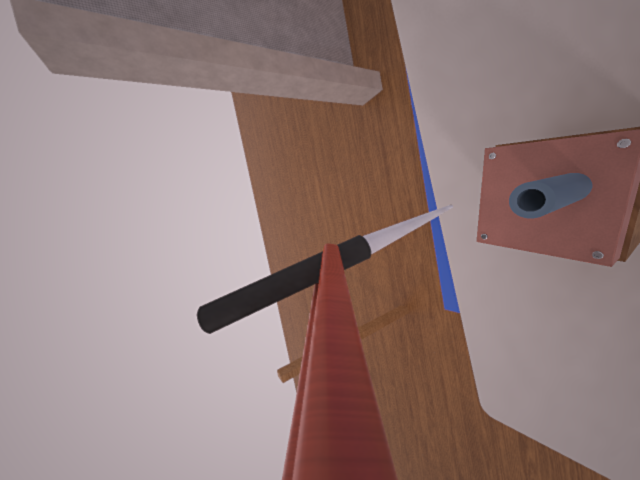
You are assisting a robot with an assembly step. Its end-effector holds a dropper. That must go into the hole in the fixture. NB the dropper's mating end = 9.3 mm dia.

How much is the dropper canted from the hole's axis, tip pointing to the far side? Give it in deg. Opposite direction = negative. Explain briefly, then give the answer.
Tip at [451, 206]
50 mm back along its center line: [365, 246]
If it were straight, that would be at [379, 223]
The difference has a component of 25.9 px to the far side
At about 1.55 px/mm, that's 25.9 / 1.55 = 16.7 mm
Its tail end leans asin(16.7 / 50) = 20° that way, so its tip points to the near side
Answer: -20

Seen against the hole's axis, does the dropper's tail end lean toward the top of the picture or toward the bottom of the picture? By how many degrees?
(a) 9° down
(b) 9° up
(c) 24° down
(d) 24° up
a

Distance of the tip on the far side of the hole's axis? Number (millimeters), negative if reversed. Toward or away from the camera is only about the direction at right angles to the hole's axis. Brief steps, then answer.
Tip at [451, 206], hole at [530, 200]
Gap along the axis ≈ 11.1 mm
Pushed straight in, it lands at [463, 203]
Its miss has a component of 64.2 px to the far side
Scale that way ≈ 2.38 px/mm
Offset = 64.2 / 2.38 = 27.0 mm
Answer: 27.0
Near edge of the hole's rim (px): [545, 196]
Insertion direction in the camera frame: [0.84, -0.20, 0.50]
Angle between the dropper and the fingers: 67°
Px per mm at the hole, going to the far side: 3.0
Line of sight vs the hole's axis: 18°
